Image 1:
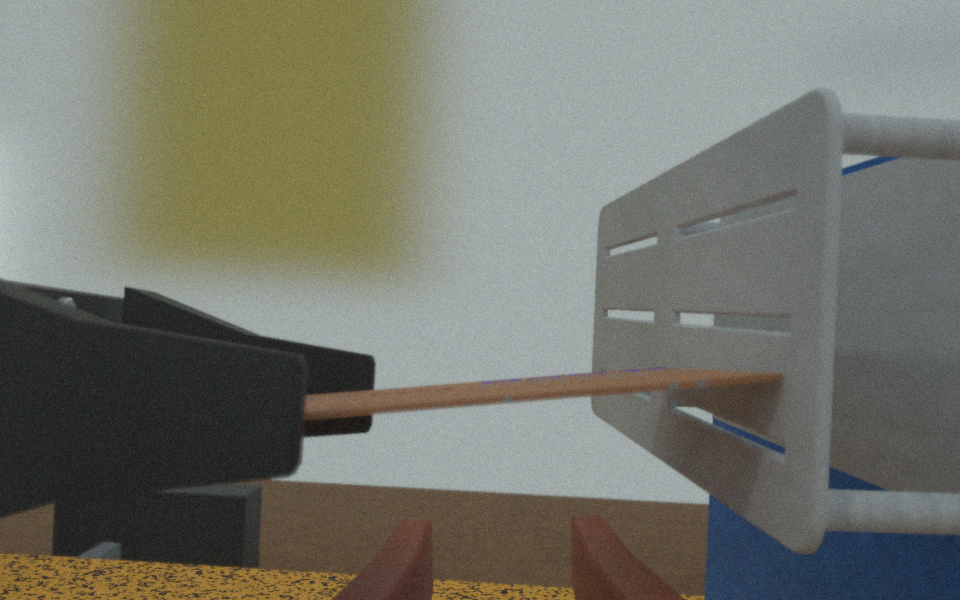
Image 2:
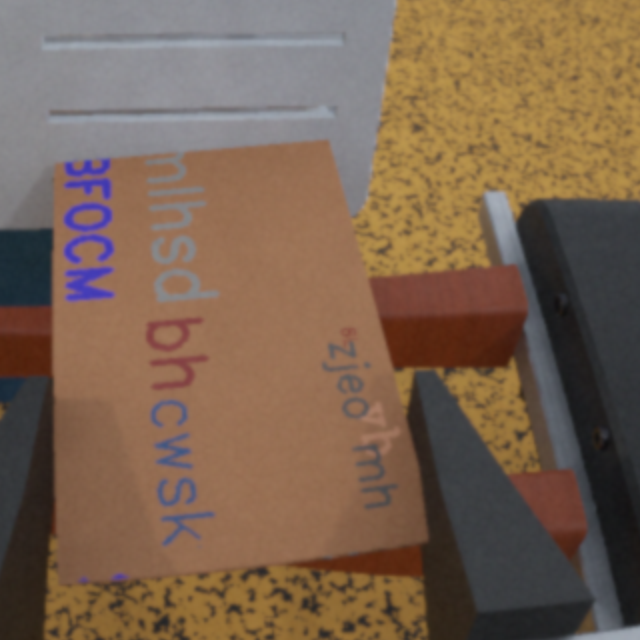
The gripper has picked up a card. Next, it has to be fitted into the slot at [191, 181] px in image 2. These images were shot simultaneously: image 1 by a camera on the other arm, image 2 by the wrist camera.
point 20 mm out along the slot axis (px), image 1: (590, 417)
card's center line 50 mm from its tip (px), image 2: (221, 362)
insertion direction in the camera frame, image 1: [1.00, 0.04, 0.05]
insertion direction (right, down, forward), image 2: [-0.09, -0.59, 0.80]
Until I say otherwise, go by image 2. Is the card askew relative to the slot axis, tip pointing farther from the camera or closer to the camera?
closer
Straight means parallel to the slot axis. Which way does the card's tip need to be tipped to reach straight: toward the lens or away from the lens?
Away from the lens, by 7°.
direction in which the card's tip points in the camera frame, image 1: [0.99, -0.07, 0.09]
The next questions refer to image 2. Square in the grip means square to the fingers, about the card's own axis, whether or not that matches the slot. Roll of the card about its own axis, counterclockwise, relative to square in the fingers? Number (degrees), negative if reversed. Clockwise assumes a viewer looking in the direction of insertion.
-1
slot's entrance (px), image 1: (714, 422)
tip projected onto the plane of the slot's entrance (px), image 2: (192, 149)
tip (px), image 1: (710, 372)
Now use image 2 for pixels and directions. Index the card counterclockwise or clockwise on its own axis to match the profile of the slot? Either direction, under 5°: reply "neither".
neither
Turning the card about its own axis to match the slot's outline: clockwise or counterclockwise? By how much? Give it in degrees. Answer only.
clockwise, 3°
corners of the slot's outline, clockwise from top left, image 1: (669, 397), (782, 443), (782, 459), (668, 408)
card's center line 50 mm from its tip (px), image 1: (396, 397)
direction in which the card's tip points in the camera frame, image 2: [-0.13, -0.68, 0.72]
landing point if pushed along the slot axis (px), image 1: (716, 372)
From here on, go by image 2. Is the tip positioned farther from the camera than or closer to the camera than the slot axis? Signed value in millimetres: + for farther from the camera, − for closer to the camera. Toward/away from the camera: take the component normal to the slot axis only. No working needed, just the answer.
-7.9
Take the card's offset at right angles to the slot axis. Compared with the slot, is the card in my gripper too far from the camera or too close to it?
It's too close to the camera.
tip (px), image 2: (192, 152)
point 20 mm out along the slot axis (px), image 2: (197, 247)
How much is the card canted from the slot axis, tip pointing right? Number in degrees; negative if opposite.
-2
